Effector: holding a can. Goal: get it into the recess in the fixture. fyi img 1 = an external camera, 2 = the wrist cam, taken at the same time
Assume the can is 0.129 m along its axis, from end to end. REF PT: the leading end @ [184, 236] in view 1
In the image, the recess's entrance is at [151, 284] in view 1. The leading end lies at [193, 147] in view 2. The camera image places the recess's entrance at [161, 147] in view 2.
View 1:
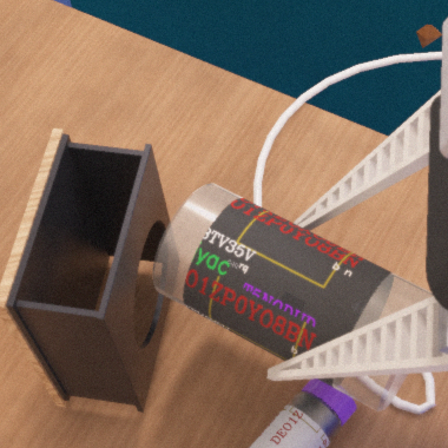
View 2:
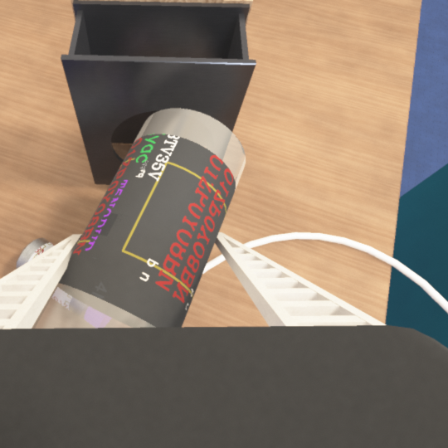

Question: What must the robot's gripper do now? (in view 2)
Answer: Swing the can's back end 21 degrees to the right, pivoting on its leading end. Move the can 19.3 mm to the left and 22.2 mm further from the camera. Then push it straight in.
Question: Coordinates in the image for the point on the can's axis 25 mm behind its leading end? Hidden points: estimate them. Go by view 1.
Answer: [226, 258]
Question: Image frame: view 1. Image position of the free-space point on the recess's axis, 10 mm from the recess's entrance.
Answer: [170, 286]
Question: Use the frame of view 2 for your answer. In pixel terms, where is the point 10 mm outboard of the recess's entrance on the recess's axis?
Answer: [161, 159]
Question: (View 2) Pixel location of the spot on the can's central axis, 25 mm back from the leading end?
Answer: [176, 181]
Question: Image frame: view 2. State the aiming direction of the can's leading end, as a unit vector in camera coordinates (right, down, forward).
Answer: [0.41, -0.84, 0.35]
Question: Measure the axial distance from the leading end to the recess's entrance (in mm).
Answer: 16.8
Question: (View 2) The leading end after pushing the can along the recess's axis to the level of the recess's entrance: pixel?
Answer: [192, 124]
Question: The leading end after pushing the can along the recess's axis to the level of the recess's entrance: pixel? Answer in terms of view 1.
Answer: [152, 232]
